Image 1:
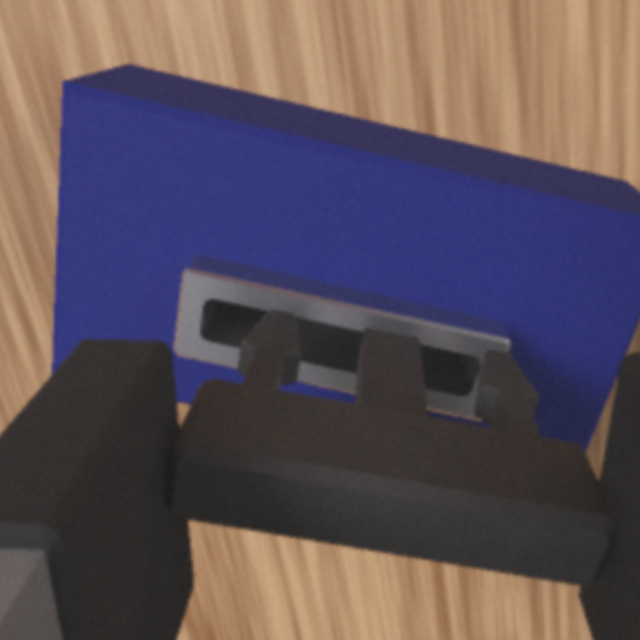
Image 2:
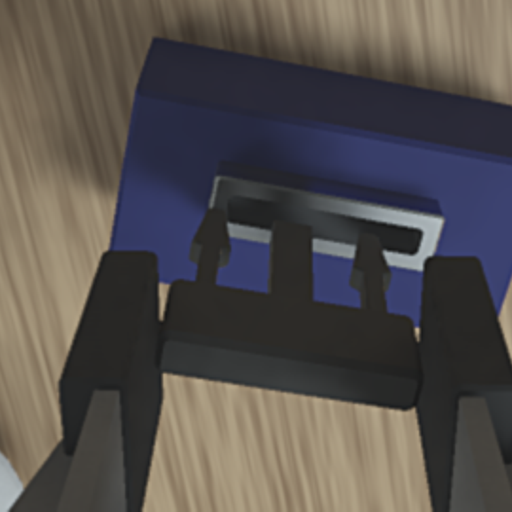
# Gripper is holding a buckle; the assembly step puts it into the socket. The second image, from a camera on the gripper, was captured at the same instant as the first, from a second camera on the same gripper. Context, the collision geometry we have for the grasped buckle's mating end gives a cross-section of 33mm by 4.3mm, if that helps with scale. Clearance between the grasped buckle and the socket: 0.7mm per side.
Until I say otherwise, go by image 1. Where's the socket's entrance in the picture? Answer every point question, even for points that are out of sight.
[339, 348]

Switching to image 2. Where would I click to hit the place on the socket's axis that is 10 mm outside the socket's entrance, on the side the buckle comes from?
[327, 257]

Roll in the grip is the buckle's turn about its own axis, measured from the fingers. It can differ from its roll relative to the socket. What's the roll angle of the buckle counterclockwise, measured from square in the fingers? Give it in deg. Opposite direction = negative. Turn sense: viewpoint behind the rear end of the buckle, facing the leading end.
-9.6

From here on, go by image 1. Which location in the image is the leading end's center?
[388, 347]

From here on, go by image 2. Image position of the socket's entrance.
[324, 225]

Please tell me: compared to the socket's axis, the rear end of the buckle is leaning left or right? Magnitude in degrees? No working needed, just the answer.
1.2° left

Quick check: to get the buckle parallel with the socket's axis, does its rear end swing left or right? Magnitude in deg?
1.2° right

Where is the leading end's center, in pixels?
[290, 232]

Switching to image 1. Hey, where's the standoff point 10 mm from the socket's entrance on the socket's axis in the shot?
[334, 382]

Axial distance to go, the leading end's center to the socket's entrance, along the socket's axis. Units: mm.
1 mm

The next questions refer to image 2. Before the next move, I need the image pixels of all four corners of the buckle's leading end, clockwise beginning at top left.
[207, 207], [378, 235], [373, 256], [203, 229]

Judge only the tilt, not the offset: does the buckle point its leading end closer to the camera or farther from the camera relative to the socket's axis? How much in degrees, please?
0.0°

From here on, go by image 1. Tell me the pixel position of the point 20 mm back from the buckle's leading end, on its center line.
[389, 422]

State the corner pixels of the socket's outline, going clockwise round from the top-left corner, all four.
[203, 296], [482, 357], [469, 398], [198, 339]

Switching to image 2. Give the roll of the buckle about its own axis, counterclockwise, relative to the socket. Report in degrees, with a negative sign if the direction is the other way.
1.6

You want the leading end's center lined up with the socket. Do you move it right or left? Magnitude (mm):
6 mm right

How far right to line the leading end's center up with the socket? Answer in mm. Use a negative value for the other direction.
6

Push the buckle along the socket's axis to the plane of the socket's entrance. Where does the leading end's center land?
[290, 229]

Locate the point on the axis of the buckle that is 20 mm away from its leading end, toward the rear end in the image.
[290, 299]

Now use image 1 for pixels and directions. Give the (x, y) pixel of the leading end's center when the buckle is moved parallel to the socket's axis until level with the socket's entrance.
[388, 344]

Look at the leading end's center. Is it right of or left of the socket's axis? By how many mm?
6 mm right
